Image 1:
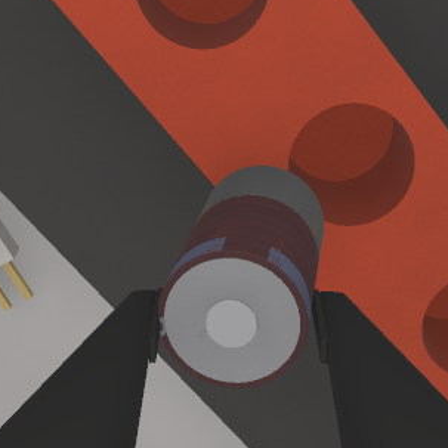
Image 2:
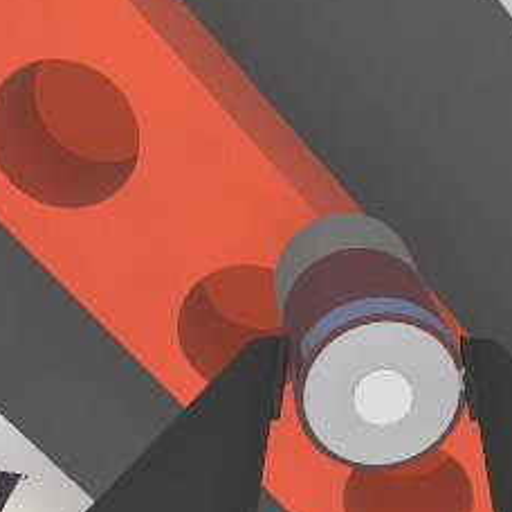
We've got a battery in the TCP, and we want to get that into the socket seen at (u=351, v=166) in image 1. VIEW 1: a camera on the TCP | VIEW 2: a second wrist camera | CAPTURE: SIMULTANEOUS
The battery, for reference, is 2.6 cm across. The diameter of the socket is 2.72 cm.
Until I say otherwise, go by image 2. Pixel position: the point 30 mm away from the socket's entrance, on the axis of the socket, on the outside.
(231, 400)
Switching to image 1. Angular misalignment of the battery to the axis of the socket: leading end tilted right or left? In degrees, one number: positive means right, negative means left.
+8
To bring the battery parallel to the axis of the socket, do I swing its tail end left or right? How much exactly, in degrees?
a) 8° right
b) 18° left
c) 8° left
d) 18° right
a
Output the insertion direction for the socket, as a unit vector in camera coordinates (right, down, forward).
[-0.02, -0.40, 0.92]
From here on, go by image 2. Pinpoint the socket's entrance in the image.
(248, 330)
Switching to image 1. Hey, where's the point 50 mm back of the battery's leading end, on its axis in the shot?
(231, 322)
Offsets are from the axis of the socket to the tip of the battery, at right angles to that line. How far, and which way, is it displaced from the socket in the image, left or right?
21 mm left
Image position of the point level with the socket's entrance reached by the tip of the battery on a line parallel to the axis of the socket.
(263, 218)
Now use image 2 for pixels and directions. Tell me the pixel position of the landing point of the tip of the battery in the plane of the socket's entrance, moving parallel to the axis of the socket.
(344, 273)
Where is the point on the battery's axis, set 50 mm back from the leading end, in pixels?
(382, 395)
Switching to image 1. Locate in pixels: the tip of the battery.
(263, 223)
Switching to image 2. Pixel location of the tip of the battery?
(344, 279)
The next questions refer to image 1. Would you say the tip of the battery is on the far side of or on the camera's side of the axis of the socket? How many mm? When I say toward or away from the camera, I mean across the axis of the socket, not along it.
Far side, 7 mm
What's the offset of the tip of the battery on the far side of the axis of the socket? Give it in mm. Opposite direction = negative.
+7
